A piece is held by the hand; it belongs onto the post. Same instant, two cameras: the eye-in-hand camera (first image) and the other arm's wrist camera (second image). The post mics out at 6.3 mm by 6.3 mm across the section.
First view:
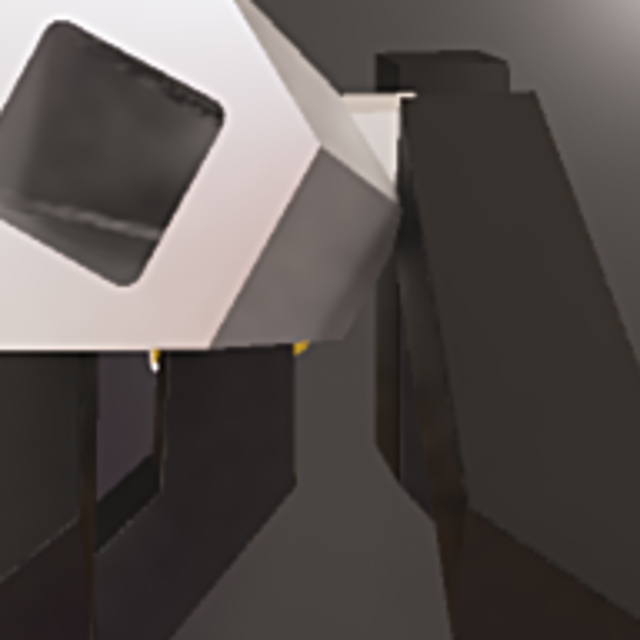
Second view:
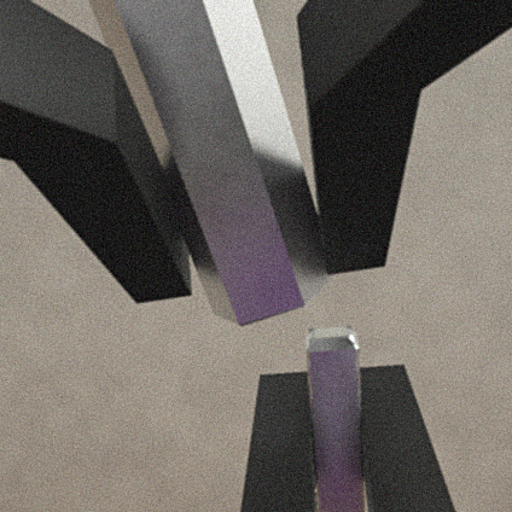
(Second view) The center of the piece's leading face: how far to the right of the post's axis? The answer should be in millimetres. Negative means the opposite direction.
-6.3
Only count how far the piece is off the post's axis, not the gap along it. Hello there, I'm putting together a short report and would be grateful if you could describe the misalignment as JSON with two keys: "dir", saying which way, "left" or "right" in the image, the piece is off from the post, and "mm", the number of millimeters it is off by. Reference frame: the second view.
{"dir": "left", "mm": 6.3}
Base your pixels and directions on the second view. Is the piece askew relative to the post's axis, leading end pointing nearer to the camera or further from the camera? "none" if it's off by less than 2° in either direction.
Further
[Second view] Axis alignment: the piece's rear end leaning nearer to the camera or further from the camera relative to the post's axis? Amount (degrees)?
4° nearer
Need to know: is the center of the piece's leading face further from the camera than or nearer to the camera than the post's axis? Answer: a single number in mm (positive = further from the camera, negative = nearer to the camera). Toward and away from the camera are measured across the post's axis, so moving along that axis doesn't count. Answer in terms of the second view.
-4.6
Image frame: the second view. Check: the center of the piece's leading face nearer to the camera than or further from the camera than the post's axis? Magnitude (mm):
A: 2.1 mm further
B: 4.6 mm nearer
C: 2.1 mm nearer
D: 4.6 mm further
B
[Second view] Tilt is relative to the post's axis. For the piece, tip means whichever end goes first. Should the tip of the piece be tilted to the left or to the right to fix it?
The tip should be tilted to the left.
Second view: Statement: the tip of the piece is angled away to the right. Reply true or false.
true
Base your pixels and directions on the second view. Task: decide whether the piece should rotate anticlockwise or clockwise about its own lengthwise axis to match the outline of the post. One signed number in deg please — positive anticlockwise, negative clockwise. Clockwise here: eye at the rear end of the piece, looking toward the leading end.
32
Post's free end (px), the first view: (369, 146)
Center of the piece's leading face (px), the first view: (271, 219)
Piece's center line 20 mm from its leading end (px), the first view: (207, 195)
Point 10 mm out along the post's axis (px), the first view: (398, 113)
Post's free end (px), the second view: (330, 332)
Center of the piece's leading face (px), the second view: (274, 297)
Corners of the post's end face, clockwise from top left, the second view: (309, 327), (350, 324), (353, 337), (310, 340)
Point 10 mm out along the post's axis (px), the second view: (326, 249)
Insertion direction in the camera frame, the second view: [0.09, 0.90, 0.43]
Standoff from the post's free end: 6.1 mm
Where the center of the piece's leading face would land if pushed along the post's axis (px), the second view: (279, 348)
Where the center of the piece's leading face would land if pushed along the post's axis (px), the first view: (260, 233)
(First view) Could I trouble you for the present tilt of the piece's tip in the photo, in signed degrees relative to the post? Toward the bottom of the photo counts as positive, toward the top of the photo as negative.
-5°
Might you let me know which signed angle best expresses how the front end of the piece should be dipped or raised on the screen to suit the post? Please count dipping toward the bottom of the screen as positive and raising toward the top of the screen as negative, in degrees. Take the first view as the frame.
+5°
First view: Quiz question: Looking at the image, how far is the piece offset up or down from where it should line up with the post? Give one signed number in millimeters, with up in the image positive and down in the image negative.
-4.9 mm
